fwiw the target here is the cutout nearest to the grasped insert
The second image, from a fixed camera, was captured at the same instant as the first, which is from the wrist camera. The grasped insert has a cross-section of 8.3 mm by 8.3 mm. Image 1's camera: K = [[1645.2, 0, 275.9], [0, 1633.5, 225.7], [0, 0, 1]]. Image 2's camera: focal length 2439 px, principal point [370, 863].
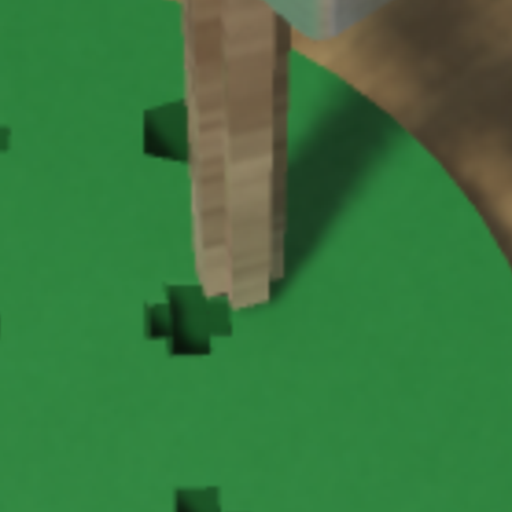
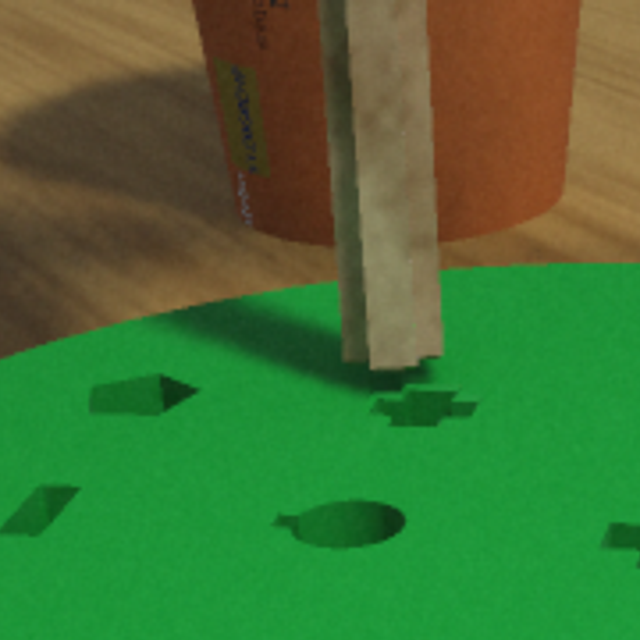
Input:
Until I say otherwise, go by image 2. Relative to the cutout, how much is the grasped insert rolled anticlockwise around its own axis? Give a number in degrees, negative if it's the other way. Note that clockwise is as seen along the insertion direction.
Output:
14
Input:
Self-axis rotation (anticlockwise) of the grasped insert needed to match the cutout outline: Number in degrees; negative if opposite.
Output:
-14
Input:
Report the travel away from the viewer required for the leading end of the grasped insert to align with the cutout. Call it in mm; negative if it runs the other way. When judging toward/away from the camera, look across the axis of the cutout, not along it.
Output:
-6.1
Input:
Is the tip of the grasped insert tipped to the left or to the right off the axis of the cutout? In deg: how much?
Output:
0°
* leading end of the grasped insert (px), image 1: [239, 275]
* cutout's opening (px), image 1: [189, 317]
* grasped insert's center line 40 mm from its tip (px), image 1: [236, 18]
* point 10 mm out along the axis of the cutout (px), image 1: [186, 264]
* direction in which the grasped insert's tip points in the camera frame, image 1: [-0.01, 0.57, 0.82]
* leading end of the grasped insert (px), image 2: [393, 355]
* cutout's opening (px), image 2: [421, 404]
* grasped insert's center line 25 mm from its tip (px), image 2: [375, 52]
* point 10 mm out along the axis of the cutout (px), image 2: [414, 287]
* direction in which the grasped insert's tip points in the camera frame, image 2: [0.06, 0.85, 0.53]
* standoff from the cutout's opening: 2.1 mm
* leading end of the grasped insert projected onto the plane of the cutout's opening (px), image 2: [395, 379]
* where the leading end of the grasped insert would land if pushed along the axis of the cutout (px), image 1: [239, 286]
